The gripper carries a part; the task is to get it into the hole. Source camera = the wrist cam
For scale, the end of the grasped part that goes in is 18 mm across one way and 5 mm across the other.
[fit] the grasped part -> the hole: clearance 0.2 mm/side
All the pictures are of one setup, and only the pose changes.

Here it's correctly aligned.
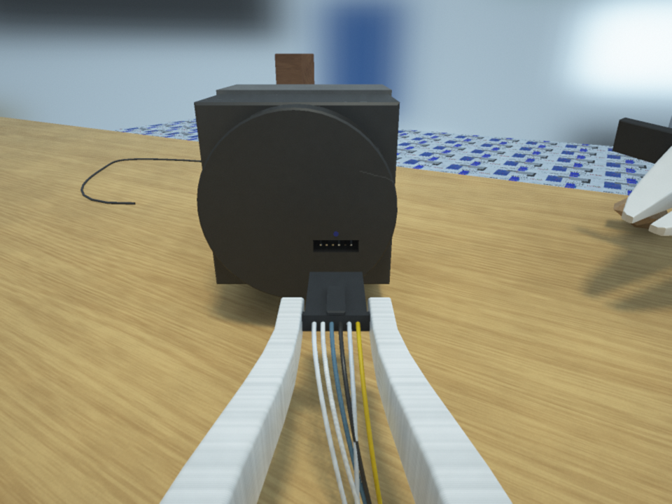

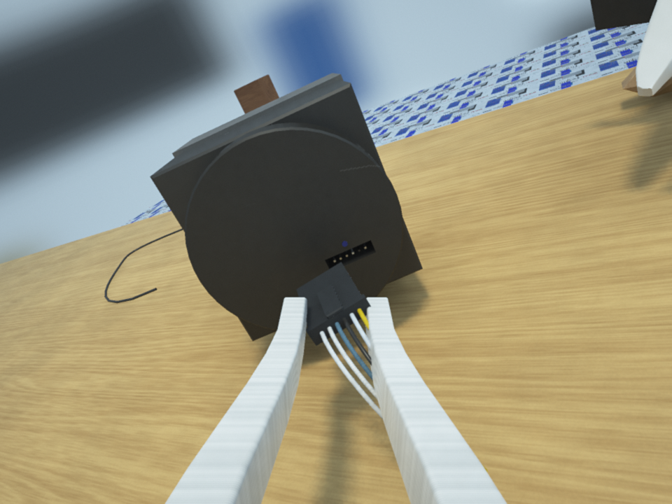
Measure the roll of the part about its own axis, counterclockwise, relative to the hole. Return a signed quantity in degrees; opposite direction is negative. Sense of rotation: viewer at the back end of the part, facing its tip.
5
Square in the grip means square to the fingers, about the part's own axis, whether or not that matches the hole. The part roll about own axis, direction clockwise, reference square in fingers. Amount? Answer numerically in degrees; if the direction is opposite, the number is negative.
-29
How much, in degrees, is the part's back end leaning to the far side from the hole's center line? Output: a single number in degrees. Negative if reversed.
0
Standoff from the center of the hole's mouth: 11.6 mm

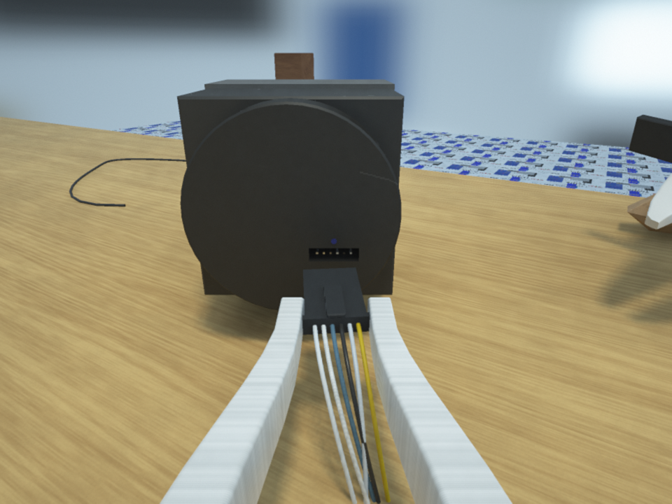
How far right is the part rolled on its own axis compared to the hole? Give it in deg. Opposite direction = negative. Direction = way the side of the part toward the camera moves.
0
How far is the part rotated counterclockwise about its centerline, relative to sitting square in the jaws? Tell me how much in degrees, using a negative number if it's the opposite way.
0
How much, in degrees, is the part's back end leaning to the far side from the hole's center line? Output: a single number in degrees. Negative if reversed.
4
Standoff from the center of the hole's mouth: 11.9 mm

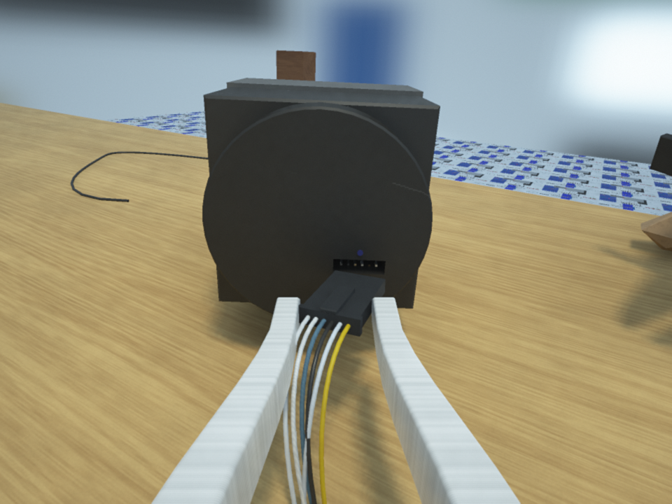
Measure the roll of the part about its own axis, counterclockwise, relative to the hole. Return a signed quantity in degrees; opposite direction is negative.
3
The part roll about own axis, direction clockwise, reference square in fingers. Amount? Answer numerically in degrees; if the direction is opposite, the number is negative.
0
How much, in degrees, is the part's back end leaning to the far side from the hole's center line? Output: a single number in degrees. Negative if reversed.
-4
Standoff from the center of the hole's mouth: 6.0 mm

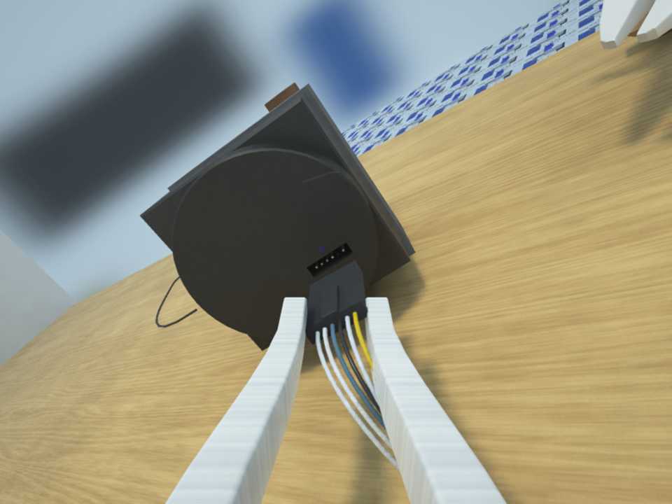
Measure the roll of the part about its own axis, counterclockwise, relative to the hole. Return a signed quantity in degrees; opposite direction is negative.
-3
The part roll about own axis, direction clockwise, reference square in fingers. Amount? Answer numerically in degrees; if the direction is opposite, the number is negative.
-31
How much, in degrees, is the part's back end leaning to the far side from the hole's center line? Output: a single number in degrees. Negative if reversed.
1
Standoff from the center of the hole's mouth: 17.6 mm

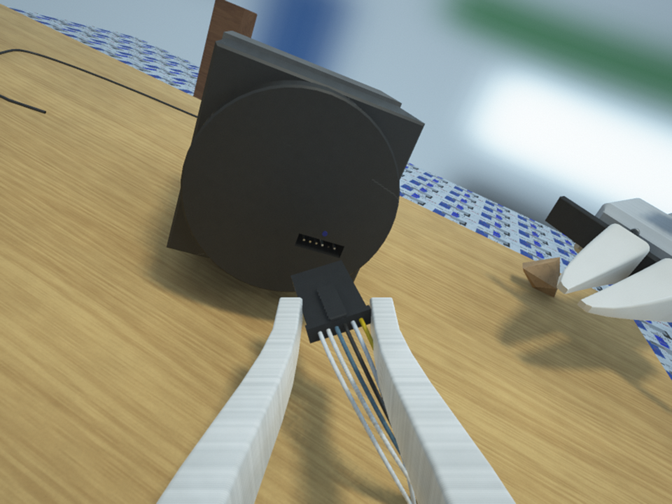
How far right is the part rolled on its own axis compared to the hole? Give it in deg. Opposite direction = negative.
-32
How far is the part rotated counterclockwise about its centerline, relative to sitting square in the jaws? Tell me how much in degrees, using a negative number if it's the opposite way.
10
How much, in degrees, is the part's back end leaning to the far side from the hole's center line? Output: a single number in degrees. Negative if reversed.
5
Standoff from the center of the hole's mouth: 19.2 mm

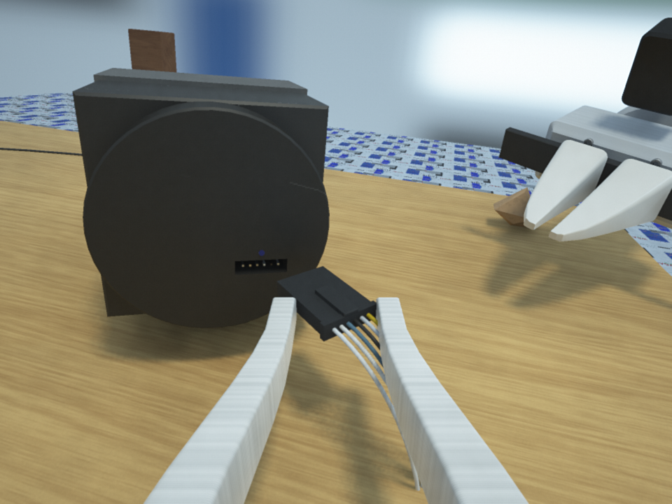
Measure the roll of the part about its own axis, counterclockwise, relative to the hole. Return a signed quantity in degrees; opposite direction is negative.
5
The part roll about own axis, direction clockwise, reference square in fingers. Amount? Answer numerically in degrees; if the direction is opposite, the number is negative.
2
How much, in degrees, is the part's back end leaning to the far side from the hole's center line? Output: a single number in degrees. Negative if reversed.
7
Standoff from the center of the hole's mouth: 12.2 mm
